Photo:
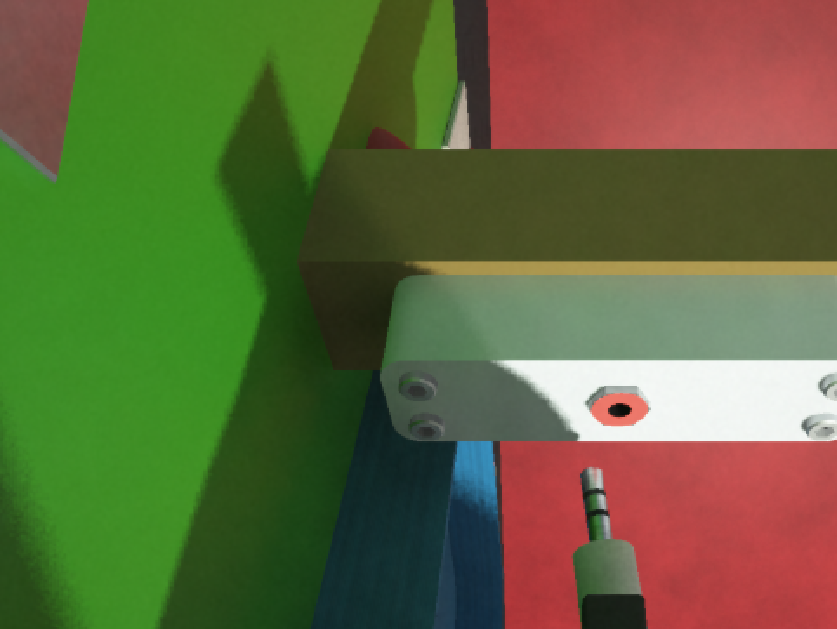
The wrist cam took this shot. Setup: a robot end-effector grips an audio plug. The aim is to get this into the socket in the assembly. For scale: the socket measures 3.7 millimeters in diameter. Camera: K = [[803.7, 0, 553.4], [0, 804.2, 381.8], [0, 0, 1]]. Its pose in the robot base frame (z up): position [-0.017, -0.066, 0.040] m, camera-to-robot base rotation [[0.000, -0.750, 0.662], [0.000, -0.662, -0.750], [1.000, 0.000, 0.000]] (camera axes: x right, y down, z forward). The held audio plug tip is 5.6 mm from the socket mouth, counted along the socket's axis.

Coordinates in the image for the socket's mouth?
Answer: (619, 410)
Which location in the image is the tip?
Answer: (590, 471)
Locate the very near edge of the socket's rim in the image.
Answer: (619, 402)
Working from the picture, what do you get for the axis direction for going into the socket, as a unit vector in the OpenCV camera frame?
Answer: [0.00, -0.79, 0.62]
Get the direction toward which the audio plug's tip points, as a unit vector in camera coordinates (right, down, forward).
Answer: [-0.10, -0.79, 0.61]
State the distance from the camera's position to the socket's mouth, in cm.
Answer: 12.3 cm
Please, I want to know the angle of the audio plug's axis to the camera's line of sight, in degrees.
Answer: 59°
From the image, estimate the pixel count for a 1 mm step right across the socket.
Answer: 6.6
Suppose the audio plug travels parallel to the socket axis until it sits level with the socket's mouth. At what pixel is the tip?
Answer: (589, 440)
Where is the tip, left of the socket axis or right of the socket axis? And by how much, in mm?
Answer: left, 4.9 mm
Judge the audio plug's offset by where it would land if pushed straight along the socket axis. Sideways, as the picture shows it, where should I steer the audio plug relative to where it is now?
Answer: Further right
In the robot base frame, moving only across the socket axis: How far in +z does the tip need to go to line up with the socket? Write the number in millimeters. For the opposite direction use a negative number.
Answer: +4.3
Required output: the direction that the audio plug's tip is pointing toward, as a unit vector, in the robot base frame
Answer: [0.99, 0.06, -0.10]
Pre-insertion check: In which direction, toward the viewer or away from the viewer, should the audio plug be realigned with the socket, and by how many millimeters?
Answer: Toward the viewer, 8.0 mm
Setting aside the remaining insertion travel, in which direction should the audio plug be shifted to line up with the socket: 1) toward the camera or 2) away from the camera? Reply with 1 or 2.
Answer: 1
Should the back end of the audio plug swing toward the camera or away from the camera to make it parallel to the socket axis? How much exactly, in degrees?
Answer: toward, 1°
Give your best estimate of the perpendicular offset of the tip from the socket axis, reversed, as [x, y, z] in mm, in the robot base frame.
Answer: [-0.5, 8.4, 4.3]
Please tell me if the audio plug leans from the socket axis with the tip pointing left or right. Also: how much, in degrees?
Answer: left, 6°
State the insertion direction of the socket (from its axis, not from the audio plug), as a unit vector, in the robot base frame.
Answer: [1.00, 0.06, 0.00]
